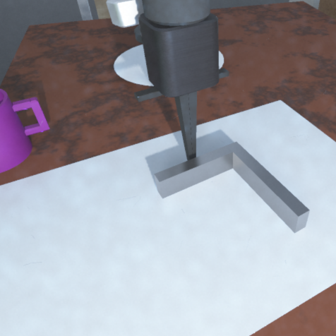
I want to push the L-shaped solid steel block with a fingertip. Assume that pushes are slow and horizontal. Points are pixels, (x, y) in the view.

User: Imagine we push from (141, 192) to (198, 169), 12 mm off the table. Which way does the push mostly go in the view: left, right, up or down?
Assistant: right

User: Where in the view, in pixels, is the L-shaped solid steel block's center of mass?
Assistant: (233, 177)

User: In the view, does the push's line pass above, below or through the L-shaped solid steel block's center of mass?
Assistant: Above it

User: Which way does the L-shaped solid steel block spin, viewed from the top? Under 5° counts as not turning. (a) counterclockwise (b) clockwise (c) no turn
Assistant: b
